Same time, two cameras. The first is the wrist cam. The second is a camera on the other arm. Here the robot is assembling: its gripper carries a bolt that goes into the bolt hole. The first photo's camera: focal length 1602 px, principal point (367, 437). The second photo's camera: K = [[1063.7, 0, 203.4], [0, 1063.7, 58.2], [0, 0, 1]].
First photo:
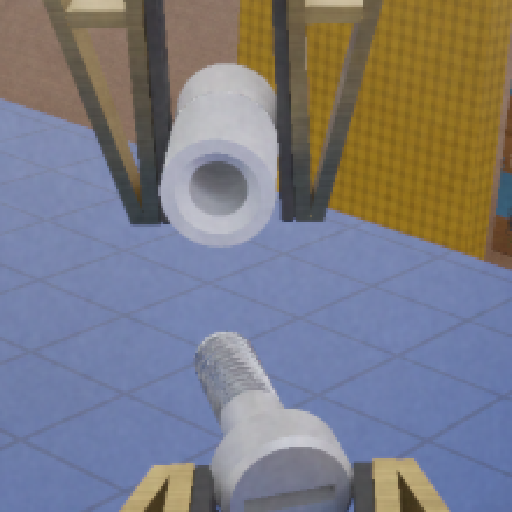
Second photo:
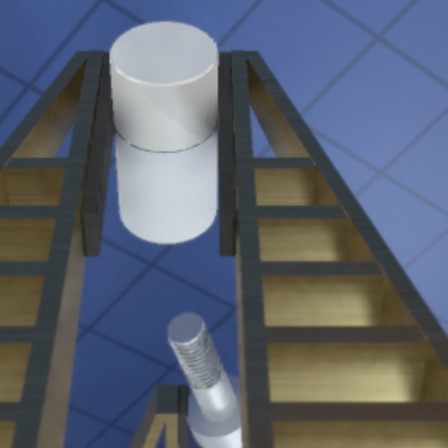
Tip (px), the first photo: (223, 357)
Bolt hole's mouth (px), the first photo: (217, 194)
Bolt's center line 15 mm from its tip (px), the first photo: (261, 437)
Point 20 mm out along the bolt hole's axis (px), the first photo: (207, 274)
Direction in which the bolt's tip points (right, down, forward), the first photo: [-0.29, -0.50, 0.81]
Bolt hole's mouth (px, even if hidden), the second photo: (168, 207)
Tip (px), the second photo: (184, 327)
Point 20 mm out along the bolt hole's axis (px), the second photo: (171, 309)
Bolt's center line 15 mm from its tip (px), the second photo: (211, 386)
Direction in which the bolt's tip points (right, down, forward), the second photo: [-0.27, -0.77, -0.58]
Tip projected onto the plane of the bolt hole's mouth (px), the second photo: (182, 184)
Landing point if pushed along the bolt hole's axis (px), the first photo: (236, 230)
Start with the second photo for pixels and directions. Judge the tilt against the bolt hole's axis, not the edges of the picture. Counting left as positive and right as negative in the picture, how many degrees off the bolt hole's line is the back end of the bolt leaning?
-15°
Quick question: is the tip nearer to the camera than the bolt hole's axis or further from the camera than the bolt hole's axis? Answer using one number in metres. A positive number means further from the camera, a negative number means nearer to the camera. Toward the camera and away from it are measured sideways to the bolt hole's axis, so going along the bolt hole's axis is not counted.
0.0043
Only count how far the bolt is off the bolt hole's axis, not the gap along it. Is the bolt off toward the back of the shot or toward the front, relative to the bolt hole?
Toward the back
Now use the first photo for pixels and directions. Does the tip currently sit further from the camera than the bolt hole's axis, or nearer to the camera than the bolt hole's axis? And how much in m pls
0.0040 m further
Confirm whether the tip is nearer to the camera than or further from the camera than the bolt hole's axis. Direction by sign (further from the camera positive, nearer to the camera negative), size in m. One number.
0.0040
